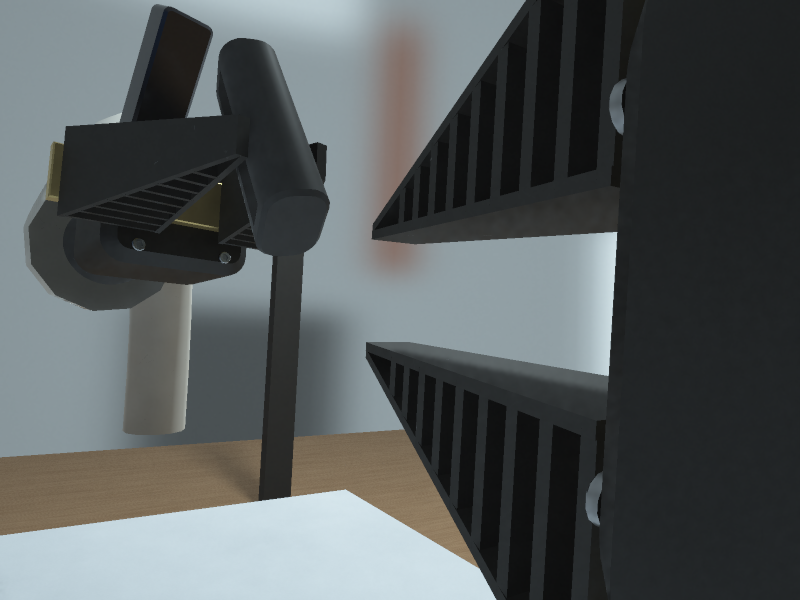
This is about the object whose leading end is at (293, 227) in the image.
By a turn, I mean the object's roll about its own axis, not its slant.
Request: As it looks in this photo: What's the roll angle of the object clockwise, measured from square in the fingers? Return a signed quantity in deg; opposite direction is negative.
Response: -19

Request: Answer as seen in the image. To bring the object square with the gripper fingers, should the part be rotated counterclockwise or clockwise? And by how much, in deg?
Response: 19° clockwise
